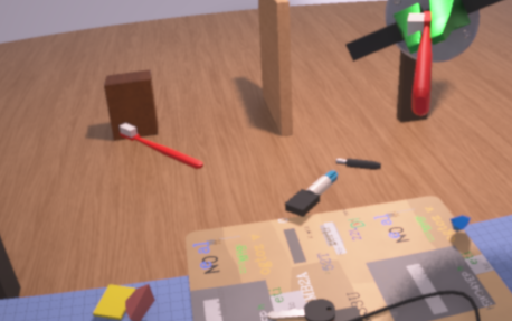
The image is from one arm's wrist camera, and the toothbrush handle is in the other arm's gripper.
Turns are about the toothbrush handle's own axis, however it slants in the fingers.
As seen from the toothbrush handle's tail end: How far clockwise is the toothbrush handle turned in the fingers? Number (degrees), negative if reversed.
-24

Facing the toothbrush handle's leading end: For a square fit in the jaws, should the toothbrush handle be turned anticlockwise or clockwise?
anticlockwise

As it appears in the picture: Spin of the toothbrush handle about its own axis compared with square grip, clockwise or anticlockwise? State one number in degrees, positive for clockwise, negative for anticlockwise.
24
